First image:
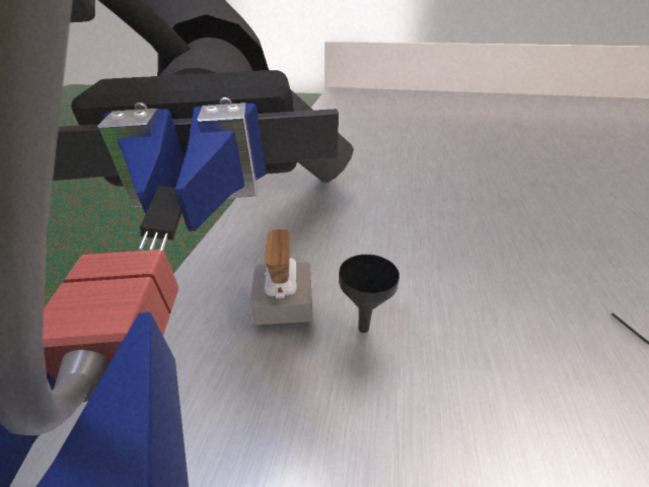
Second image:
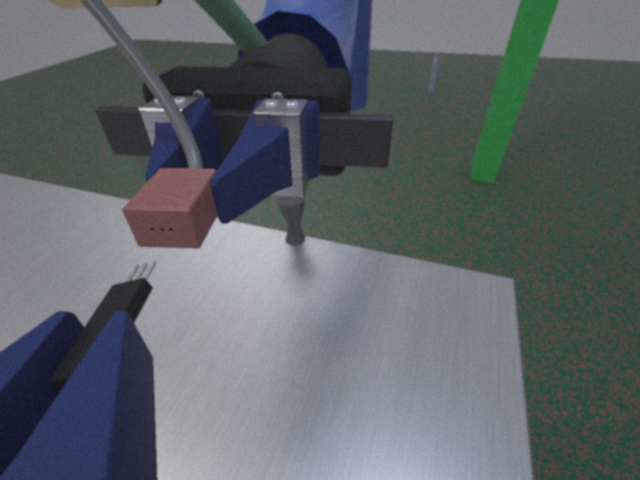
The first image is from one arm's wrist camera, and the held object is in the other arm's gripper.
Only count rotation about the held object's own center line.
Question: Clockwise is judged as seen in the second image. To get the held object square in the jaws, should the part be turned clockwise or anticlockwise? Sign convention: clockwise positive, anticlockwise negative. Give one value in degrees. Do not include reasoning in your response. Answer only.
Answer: 16

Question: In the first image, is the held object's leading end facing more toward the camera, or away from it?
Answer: Toward

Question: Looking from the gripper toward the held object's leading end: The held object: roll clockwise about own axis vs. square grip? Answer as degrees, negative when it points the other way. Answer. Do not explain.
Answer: -16
